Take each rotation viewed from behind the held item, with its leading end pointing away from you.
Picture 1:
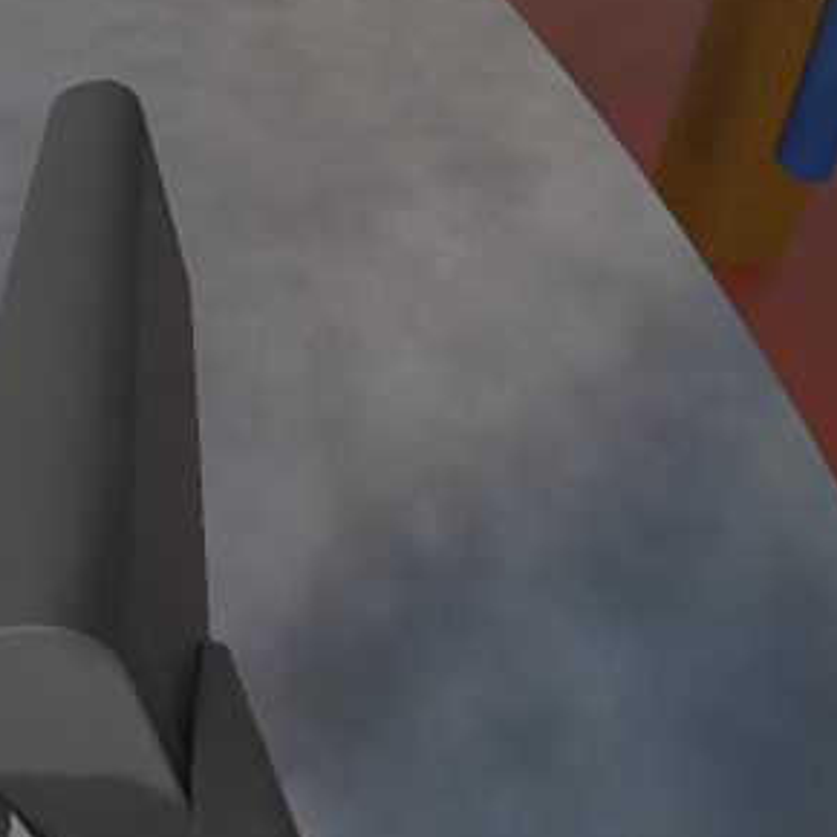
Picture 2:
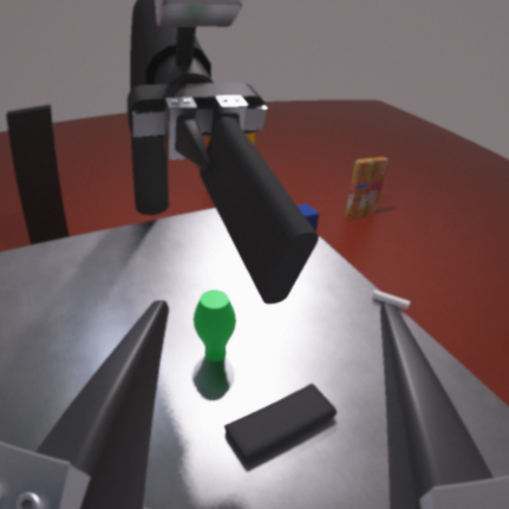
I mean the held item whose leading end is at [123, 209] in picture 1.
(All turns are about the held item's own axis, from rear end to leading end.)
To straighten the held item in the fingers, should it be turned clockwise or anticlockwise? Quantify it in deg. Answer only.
11.9 degrees clockwise
